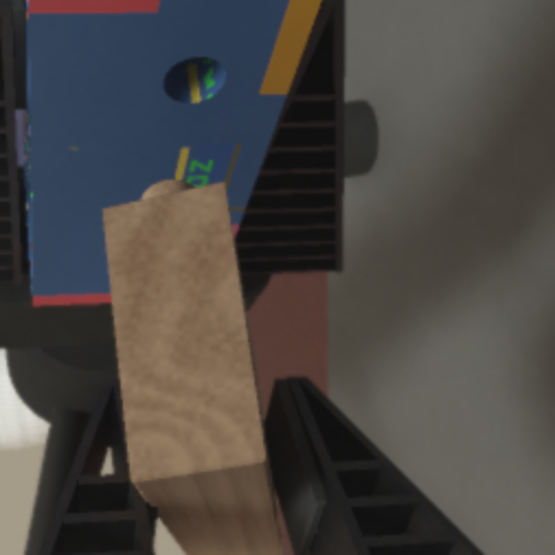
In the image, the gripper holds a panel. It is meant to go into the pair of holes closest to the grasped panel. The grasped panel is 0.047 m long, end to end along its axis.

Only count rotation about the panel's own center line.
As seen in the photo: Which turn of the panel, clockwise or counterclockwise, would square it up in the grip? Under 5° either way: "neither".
clockwise
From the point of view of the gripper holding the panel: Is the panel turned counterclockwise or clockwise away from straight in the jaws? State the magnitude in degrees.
counterclockwise, 17.2°
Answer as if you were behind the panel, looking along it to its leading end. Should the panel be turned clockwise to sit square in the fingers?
yes
